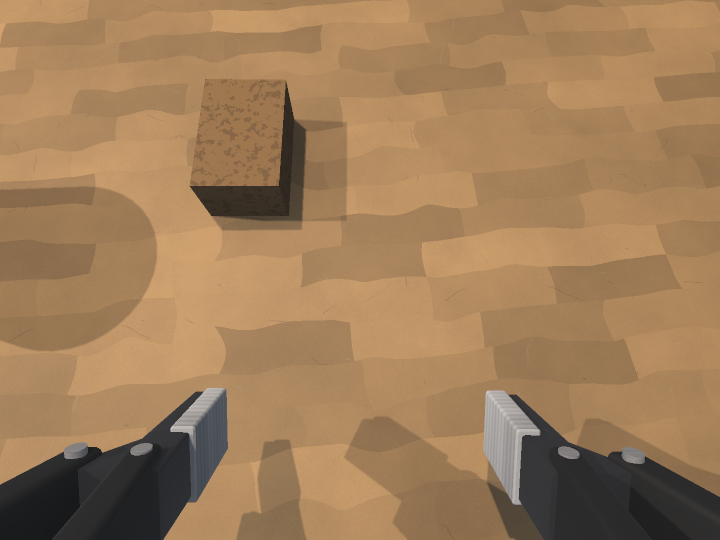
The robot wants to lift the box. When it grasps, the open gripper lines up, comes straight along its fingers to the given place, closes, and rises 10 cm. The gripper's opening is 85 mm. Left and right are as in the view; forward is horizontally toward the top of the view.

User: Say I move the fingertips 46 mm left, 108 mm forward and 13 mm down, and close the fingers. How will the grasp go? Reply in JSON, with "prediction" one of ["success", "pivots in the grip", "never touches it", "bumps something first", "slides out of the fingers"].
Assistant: {"prediction": "never touches it"}

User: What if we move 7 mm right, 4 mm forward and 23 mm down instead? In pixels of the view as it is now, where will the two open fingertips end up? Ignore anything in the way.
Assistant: [264, 406] and [484, 408]

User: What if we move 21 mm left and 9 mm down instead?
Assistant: [176, 418] and [418, 420]

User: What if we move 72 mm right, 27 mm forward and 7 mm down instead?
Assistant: [437, 342] and [667, 344]

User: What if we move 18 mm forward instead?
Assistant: [232, 364] and [479, 366]

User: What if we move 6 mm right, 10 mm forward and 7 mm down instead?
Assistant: [252, 387] and [492, 389]

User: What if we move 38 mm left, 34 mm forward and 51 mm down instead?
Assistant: [184, 342] and [365, 344]
